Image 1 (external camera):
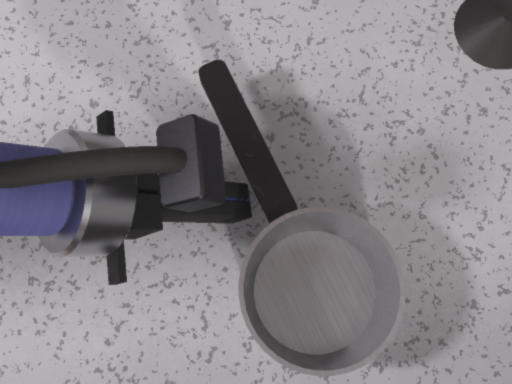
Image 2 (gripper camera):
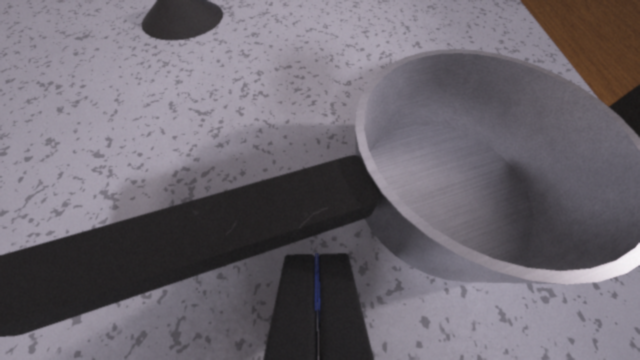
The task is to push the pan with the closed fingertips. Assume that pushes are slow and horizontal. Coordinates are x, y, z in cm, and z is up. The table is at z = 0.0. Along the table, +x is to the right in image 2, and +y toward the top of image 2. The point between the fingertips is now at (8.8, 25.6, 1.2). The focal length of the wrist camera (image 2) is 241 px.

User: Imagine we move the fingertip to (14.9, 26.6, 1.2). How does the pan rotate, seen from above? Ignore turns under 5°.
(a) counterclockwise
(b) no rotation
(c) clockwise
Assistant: a
